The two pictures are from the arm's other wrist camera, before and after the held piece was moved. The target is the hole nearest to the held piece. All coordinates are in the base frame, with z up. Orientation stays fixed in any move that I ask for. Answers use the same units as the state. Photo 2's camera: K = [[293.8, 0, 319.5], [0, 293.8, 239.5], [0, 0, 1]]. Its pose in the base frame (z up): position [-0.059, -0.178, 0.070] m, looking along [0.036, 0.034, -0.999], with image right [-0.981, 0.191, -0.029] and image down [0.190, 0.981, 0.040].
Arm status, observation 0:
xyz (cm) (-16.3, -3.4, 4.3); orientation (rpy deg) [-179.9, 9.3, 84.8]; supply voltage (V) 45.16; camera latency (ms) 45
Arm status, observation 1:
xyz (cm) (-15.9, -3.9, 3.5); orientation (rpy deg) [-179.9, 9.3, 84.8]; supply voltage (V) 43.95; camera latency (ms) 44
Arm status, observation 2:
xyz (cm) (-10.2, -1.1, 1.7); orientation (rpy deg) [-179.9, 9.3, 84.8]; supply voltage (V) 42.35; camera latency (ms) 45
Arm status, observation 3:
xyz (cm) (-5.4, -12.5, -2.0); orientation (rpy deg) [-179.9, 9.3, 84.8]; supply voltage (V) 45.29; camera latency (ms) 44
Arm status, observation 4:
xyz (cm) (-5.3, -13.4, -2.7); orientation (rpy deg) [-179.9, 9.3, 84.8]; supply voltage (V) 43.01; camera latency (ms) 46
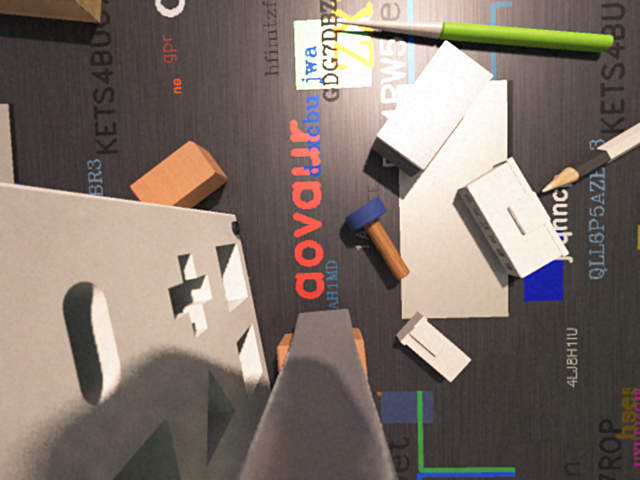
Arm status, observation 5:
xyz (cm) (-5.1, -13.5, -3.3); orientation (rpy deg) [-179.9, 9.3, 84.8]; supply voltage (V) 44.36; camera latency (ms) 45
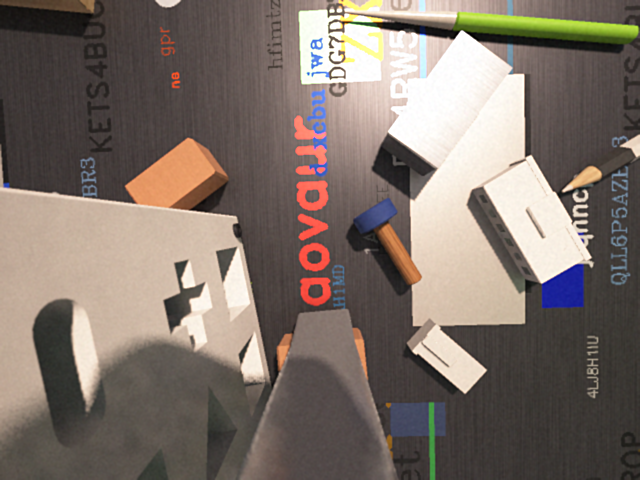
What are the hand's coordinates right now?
(-5.1, -13.5, -3.3)
